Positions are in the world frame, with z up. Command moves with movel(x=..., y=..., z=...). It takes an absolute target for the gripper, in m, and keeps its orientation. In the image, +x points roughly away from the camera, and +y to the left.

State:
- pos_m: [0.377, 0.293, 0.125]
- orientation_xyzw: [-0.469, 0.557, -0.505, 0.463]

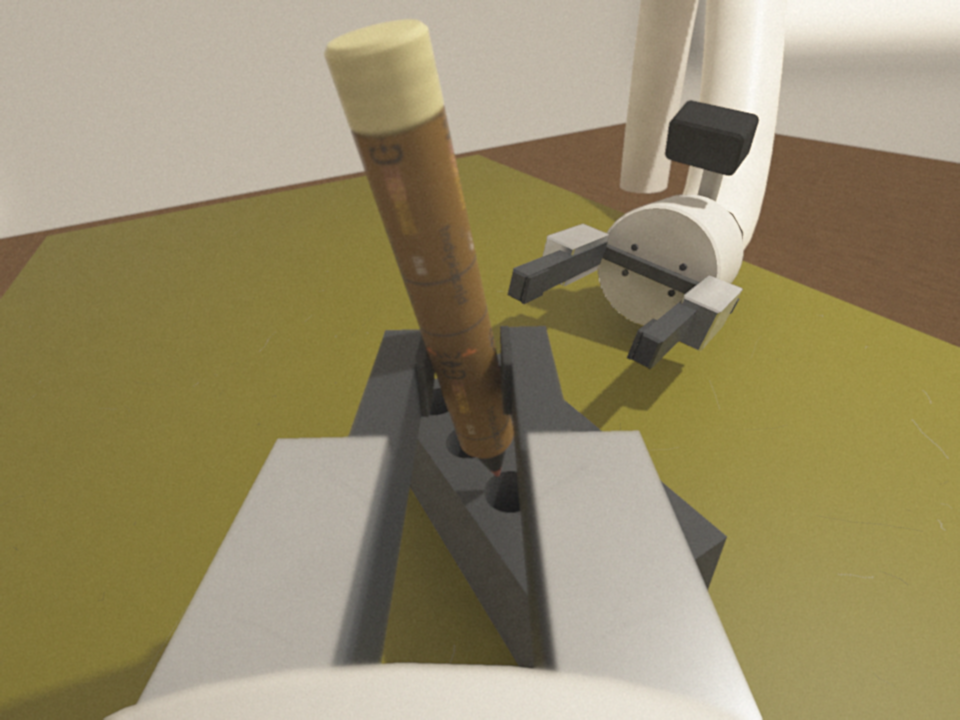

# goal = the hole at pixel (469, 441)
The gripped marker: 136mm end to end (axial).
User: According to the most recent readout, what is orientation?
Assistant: [-0.469, 0.557, -0.505, 0.463]

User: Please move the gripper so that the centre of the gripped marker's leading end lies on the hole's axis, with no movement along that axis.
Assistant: movel(x=0.404, y=0.301, z=0.125)
